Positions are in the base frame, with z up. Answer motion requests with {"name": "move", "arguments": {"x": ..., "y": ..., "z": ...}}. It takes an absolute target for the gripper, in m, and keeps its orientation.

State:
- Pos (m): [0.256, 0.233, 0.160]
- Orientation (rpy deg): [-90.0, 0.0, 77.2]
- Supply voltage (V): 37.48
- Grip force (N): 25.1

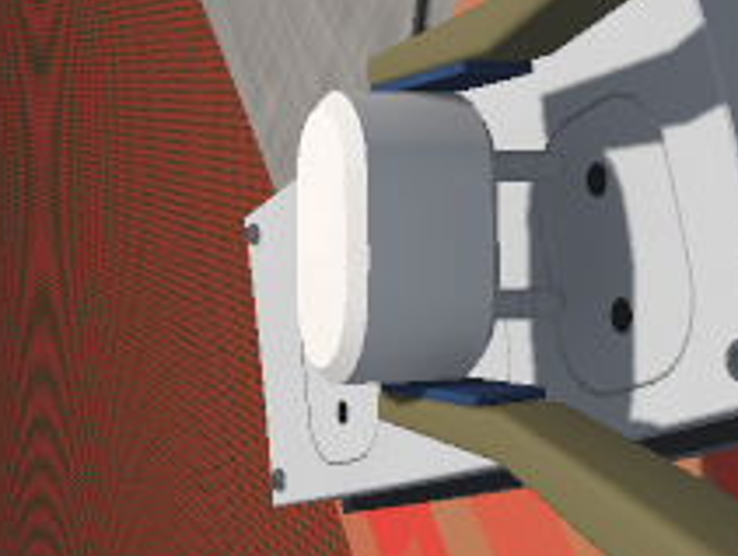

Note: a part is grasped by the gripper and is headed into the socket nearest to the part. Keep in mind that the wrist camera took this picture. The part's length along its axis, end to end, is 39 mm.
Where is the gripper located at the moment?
[0.256, 0.233, 0.160]

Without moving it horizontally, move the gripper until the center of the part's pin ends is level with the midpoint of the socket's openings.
{"name": "move", "arguments": {"x": 0.256, "y": 0.233, "z": 0.158}}
